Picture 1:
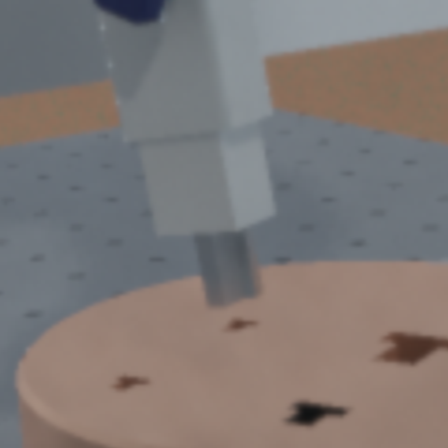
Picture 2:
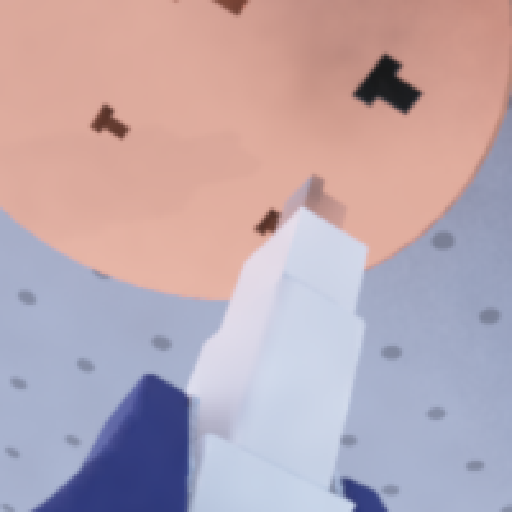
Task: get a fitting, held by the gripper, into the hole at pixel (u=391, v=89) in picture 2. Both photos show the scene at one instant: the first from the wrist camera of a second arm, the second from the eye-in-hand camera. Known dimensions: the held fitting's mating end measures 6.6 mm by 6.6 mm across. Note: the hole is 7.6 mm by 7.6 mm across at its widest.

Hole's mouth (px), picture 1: [311, 414]
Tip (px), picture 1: [230, 301]
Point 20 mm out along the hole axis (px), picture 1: [304, 267]
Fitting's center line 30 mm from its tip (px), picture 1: [188, 82]
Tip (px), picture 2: [320, 199]
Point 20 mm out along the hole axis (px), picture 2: [387, 166]
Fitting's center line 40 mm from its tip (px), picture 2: [243, 458]
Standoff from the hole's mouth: 13.6 mm
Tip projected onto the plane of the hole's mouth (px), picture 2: [329, 146]
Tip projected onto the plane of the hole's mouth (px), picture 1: [236, 396]
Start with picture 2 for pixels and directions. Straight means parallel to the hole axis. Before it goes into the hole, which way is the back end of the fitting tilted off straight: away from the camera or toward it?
The back end is tilted 7° away from the camera.
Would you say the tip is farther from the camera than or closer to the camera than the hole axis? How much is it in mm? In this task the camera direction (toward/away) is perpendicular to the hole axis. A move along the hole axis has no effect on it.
Farther, 10.2 mm
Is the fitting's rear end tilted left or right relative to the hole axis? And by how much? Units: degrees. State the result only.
Left, 4°
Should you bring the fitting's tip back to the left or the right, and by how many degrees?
The left, 4°
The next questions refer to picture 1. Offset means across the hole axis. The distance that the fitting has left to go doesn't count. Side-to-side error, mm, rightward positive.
-9.8 mm
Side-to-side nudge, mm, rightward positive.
9.8 mm
